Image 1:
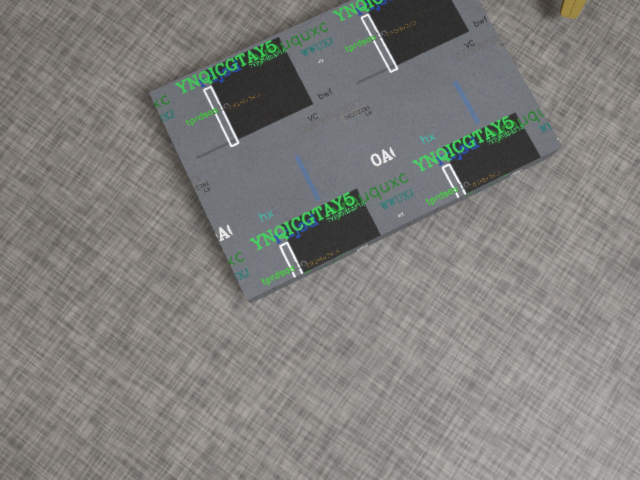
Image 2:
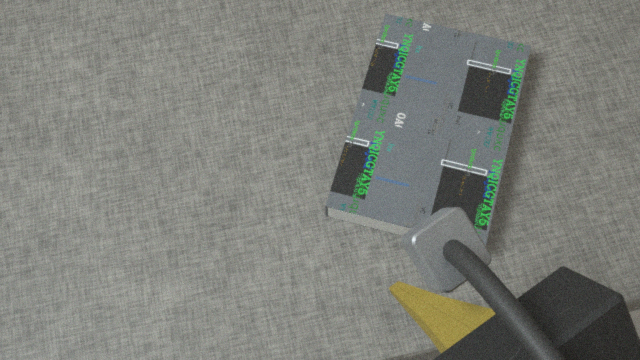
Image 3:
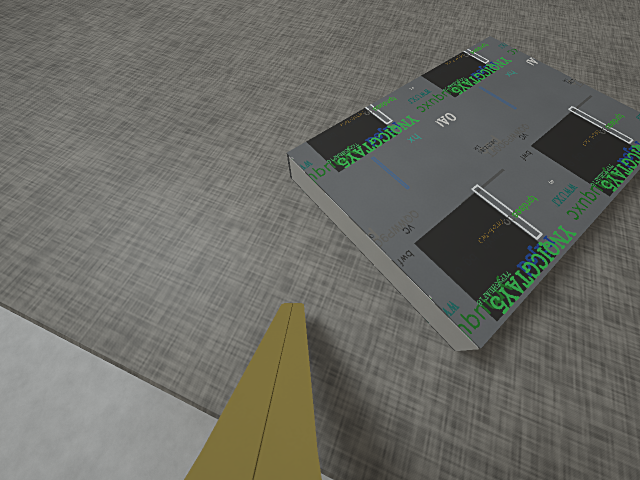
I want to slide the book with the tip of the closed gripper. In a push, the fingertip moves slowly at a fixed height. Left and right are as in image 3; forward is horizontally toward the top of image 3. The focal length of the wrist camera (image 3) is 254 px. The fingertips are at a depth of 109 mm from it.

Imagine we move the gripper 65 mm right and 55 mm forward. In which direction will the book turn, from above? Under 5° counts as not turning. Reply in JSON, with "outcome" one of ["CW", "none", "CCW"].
{"outcome": "none"}
